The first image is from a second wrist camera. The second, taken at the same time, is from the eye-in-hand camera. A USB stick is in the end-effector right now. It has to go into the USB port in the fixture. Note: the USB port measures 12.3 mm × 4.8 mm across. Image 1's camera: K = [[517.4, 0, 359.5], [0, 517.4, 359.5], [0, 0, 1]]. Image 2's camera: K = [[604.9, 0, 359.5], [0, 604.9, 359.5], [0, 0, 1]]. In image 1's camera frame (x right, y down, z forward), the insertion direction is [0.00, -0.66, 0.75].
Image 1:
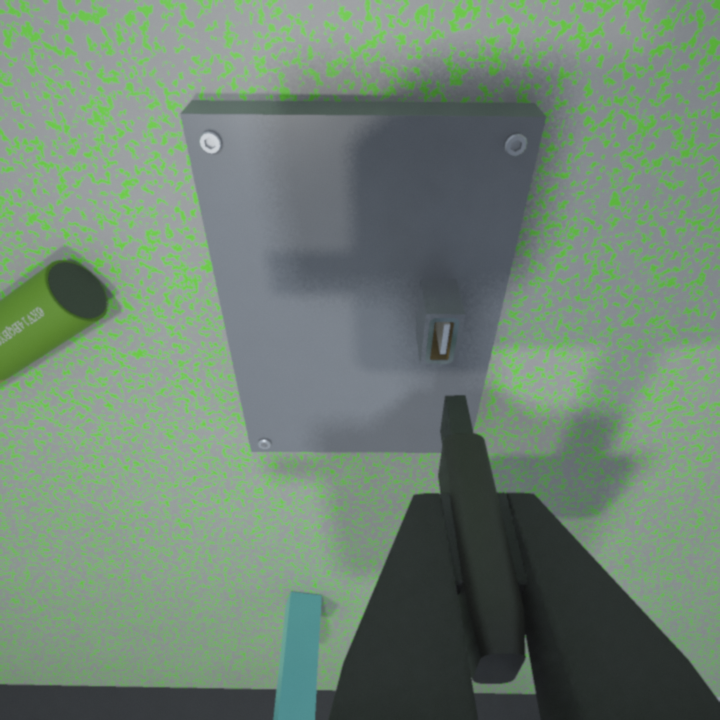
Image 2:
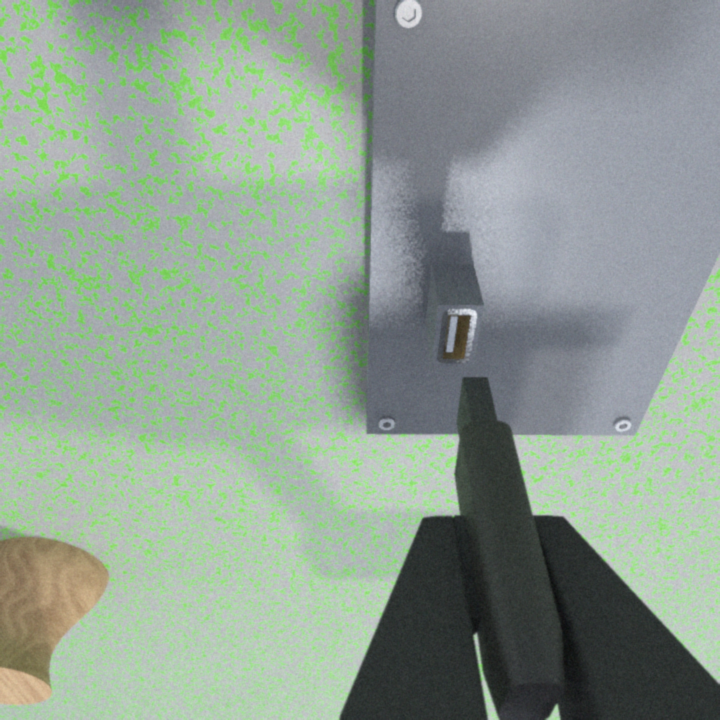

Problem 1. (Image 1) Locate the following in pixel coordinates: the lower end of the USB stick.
[452, 413]
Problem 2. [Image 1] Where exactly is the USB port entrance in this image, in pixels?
[441, 341]
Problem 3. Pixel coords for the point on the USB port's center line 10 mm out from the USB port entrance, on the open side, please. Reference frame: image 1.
[446, 368]
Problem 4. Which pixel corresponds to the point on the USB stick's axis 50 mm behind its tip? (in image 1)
[497, 663]
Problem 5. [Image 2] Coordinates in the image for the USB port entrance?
[456, 337]
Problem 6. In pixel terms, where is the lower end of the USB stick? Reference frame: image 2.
[471, 400]
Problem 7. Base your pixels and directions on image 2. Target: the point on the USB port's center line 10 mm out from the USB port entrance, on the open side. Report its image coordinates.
[462, 369]
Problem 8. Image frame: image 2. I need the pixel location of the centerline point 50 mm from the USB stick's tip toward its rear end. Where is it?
[528, 696]
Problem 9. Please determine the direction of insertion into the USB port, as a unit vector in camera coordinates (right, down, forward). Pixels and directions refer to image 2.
[0.00, -0.66, 0.75]
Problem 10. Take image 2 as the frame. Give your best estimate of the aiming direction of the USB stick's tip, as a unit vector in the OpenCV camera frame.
[0.00, -0.66, 0.75]
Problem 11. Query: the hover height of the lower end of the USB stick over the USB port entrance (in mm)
21.5 mm
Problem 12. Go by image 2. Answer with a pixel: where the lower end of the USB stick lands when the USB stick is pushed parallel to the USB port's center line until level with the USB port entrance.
[457, 326]
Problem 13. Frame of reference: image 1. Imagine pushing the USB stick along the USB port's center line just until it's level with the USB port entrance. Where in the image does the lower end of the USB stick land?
[441, 350]
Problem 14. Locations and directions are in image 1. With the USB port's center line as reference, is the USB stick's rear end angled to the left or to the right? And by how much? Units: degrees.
0.0 deg
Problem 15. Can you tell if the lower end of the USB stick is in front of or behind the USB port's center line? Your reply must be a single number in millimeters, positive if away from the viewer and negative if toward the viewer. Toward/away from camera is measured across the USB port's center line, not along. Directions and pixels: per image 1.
2.8
